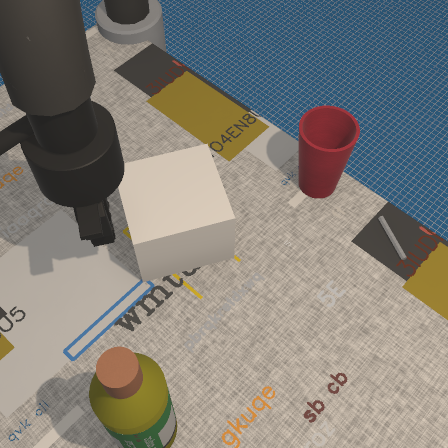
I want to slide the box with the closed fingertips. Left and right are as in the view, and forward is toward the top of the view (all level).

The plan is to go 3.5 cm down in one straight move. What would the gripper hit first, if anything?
Nothing
